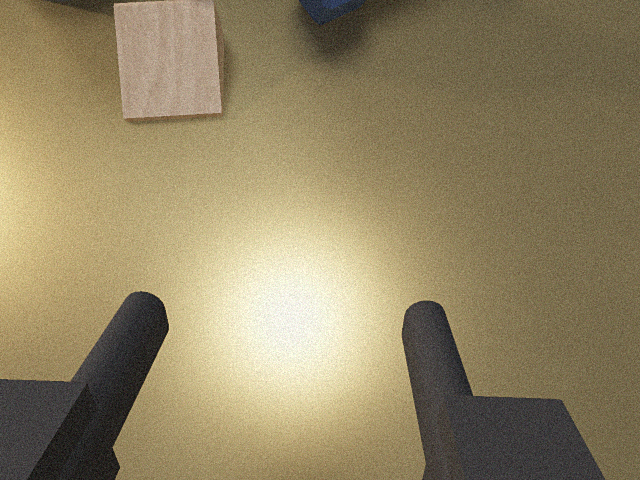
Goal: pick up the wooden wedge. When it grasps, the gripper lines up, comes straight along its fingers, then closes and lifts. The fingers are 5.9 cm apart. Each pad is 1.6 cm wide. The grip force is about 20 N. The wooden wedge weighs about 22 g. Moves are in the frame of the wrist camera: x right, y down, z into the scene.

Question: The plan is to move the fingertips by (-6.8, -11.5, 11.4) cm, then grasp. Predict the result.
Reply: It's held firmly, and lifts cleanly.

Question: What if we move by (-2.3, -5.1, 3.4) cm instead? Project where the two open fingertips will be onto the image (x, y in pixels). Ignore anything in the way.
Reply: (137, 143) and (313, 148)

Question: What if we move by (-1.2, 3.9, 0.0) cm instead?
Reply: (123, 467) and (356, 476)
